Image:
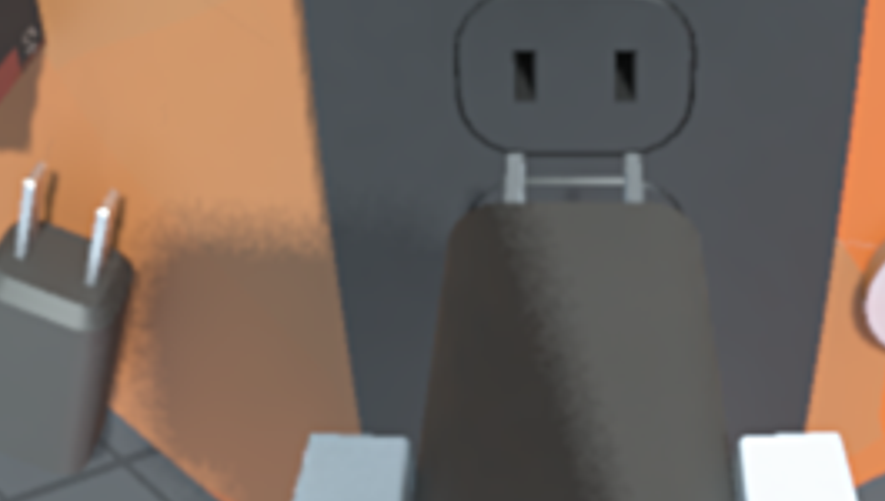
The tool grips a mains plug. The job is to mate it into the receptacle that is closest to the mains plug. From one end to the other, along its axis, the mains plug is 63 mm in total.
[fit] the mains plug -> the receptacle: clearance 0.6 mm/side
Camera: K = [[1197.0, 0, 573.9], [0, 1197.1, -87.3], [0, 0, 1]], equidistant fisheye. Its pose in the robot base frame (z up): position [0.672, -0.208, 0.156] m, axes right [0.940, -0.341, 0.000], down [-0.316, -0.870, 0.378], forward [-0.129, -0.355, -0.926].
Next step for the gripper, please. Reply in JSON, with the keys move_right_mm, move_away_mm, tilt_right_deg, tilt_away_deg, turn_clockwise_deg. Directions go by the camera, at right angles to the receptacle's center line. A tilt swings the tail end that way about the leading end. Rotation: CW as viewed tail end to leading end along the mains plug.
{"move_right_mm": 0.1, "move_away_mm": 0.1, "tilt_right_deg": 0, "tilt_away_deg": 0, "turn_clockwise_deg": 0}

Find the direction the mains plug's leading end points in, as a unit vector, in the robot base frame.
[0.00, 0.00, -1.00]

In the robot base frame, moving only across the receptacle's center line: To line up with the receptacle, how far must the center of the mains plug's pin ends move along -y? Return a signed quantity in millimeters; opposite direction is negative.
0

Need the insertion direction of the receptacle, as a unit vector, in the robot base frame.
[0.00, 0.00, -1.00]

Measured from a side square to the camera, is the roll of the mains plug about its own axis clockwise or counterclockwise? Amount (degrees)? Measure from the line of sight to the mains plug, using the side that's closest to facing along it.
0.0°

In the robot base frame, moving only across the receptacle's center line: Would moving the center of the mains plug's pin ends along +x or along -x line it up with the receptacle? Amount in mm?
0 mm
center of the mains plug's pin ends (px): [574, 176]
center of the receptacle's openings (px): [575, 76]
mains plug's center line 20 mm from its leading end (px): [574, 293]
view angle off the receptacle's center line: 30.0°
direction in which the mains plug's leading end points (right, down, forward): [0.00, -0.38, 0.93]
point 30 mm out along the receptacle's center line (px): [575, 219]
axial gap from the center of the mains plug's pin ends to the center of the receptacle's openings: 22 mm
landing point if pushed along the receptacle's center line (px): [574, 76]
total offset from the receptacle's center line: 0 mm
